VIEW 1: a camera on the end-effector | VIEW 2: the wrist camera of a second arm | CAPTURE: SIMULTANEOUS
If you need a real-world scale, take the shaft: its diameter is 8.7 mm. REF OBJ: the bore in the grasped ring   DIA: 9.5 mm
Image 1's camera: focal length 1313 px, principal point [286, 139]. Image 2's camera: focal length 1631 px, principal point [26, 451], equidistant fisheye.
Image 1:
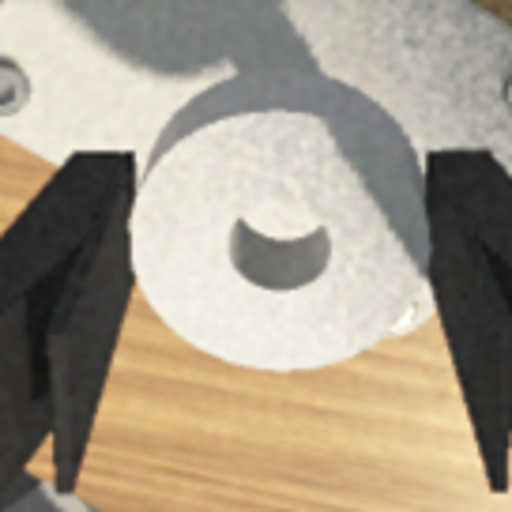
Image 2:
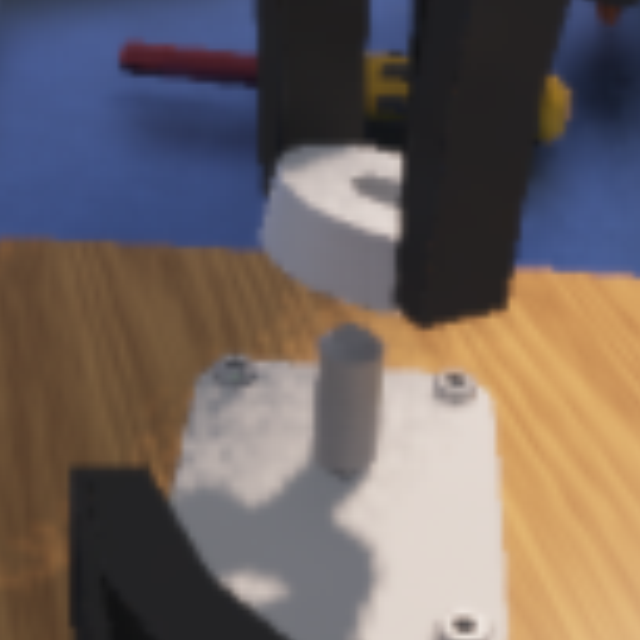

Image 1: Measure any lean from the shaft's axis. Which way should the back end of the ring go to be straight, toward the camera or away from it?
Toward the camera, by 11°.

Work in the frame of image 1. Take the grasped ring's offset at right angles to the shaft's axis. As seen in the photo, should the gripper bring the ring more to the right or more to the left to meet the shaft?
It should bring it more to the right.

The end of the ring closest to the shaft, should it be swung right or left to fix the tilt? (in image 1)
It should be swung left.

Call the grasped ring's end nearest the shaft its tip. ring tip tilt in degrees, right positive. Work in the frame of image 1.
3

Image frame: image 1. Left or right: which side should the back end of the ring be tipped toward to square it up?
Right
